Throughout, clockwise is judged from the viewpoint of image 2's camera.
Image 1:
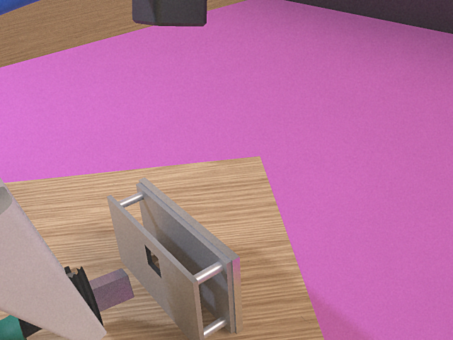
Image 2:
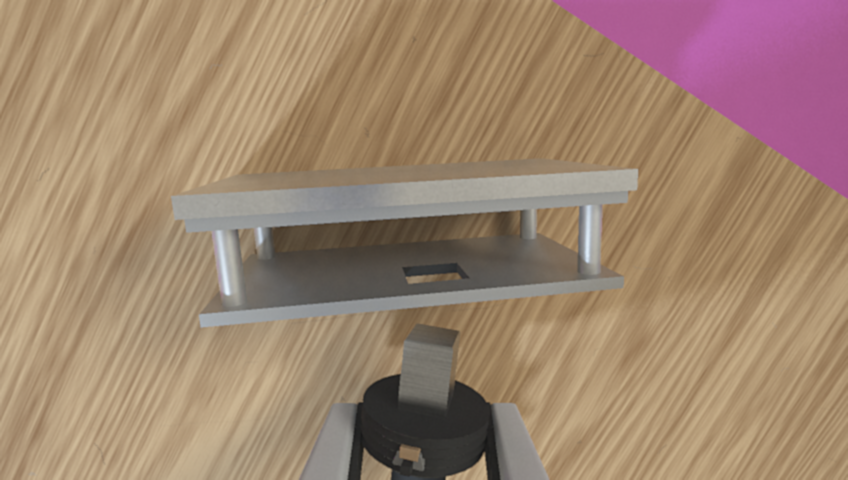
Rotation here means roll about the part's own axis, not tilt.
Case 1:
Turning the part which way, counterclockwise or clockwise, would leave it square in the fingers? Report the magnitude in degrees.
12.7° counterclockwise

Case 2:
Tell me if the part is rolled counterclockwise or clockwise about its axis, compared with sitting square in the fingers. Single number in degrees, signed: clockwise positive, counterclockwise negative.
12.7
